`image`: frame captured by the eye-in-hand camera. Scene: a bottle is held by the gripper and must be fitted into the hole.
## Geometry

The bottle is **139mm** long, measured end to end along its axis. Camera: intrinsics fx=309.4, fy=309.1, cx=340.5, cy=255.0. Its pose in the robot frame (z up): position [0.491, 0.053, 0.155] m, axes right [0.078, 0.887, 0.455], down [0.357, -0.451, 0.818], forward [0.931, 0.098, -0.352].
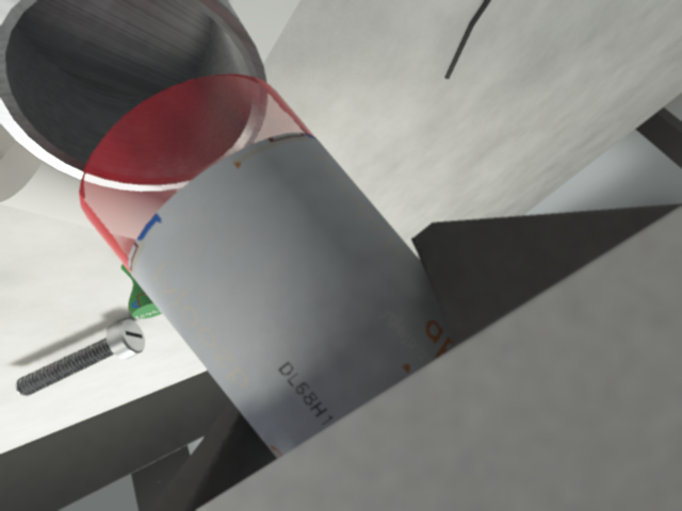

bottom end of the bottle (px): (196, 162)
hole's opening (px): (155, 109)
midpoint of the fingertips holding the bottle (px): (347, 306)
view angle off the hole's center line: 36 degrees
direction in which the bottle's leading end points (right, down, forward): [-0.64, -0.77, 0.04]
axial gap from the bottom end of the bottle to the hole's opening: 21.8 mm
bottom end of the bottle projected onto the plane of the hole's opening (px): (175, 110)

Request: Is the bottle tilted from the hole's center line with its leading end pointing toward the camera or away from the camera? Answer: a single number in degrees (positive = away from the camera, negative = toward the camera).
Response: -13

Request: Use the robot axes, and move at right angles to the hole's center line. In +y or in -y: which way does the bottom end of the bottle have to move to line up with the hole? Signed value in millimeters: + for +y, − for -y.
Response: -4.5

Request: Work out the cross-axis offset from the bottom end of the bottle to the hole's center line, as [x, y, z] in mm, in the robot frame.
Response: [-2.9, -4.5, 0.0]

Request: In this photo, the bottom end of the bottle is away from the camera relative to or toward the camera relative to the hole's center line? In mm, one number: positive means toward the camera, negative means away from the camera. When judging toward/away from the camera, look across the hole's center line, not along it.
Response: -1.7

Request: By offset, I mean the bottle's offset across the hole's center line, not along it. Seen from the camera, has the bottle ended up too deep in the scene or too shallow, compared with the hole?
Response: Too deep

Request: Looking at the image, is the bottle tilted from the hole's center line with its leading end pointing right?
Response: no

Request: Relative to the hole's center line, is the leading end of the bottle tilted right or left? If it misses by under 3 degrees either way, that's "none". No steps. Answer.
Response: left

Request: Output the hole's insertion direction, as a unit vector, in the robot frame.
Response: [0.00, 0.00, -1.00]

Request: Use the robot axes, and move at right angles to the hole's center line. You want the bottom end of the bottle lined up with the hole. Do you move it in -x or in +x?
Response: -x
